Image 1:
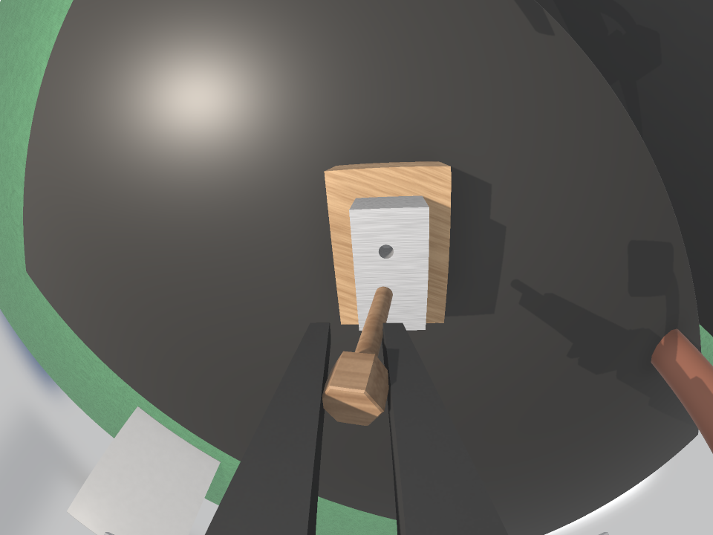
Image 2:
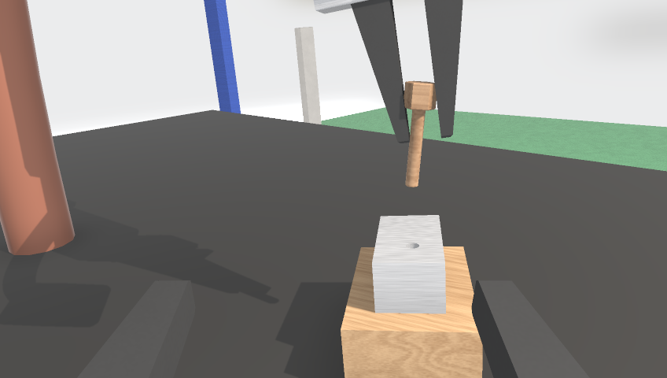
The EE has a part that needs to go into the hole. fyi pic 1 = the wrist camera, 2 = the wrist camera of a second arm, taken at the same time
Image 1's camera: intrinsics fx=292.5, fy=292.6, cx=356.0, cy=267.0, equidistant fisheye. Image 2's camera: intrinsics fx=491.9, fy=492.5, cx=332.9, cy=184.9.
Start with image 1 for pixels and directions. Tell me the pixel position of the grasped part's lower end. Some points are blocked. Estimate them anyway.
(384, 293)
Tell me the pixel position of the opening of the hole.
(386, 251)
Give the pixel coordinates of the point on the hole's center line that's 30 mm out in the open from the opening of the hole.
(385, 278)
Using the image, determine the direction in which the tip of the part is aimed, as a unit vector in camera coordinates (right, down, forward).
[0.23, -0.43, 0.87]
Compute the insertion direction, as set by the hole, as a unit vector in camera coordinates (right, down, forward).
[0.10, -0.41, 0.90]
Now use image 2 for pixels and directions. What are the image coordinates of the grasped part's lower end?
(411, 185)
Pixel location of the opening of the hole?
(412, 245)
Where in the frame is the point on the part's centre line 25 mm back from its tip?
(415, 142)
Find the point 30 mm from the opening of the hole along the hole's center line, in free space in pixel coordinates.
(410, 196)
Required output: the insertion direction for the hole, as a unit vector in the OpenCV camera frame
[0.08, 0.95, 0.29]
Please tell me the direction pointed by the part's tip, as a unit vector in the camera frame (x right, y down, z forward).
[-0.05, 0.96, 0.29]
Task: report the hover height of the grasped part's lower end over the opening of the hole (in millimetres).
34.9 mm
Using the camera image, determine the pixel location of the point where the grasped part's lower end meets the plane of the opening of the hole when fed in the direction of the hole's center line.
(413, 242)
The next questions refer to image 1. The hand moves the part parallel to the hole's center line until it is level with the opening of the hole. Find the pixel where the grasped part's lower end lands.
(385, 260)
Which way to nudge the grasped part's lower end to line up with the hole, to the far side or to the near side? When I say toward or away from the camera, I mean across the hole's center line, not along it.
Near side
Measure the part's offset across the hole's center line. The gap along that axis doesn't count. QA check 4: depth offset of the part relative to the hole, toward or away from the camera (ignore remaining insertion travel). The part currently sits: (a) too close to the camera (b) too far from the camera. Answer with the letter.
b
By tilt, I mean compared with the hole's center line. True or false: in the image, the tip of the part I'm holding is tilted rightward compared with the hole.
True
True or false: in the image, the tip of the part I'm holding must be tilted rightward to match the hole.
False
